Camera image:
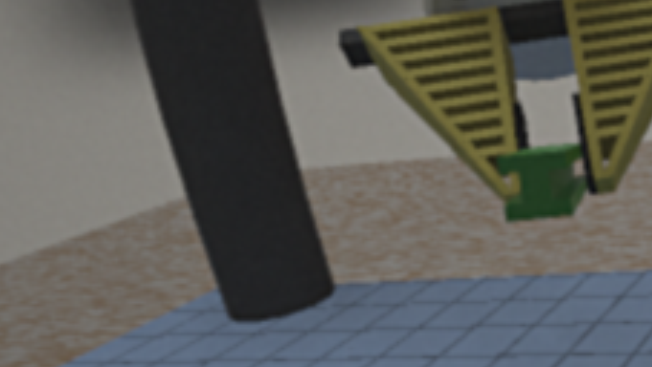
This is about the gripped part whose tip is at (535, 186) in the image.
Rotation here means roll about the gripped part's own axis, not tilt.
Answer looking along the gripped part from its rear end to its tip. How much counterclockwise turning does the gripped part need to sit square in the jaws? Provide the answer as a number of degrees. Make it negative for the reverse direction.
-4

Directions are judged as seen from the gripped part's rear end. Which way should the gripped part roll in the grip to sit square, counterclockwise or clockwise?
Clockwise
